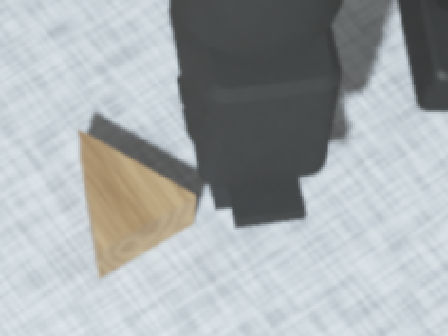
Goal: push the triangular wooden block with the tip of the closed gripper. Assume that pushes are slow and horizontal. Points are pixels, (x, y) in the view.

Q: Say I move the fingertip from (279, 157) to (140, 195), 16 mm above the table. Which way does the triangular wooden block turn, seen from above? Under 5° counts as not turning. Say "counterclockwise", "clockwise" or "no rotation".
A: clockwise
